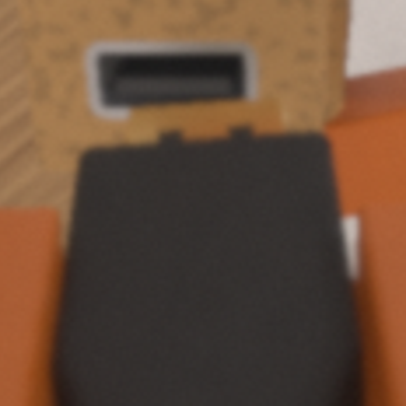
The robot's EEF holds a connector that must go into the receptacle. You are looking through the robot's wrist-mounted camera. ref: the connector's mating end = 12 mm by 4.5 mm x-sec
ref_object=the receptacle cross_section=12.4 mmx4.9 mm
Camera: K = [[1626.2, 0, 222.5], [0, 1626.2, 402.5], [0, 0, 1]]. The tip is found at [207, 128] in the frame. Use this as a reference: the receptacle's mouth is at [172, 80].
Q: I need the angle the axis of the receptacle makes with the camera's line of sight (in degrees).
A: 24.4 degrees
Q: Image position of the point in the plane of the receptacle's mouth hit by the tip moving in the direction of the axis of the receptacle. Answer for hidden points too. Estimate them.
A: [219, 81]
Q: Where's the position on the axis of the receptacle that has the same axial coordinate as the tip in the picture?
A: [157, 127]
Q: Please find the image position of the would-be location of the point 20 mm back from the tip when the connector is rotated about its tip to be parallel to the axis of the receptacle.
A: [176, 253]
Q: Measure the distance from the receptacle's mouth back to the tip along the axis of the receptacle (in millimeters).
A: 9.2 mm
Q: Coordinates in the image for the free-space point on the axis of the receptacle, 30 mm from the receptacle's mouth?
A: [116, 257]
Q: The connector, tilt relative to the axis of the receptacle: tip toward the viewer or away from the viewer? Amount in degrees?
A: Away, 2.0 degrees
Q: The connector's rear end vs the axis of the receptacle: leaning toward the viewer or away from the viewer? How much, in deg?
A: Toward, 2.0 degrees
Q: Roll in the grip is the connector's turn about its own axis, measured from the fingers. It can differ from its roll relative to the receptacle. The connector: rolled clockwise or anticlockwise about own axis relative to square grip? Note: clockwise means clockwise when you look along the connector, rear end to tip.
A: Anticlockwise
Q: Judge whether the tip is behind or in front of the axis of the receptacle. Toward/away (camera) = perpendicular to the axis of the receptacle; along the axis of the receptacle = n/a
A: In front
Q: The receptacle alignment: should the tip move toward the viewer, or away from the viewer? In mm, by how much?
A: Away, 1.2 mm
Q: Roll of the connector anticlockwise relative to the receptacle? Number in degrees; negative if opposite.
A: 1.8
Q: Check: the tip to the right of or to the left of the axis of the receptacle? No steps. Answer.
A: Right
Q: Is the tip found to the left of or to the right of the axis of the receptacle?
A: Right
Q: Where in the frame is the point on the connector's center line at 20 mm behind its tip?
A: [209, 252]
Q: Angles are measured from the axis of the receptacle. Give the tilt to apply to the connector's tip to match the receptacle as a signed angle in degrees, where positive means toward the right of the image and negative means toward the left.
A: +6.1°
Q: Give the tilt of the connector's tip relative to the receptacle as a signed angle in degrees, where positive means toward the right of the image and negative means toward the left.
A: -6.1°
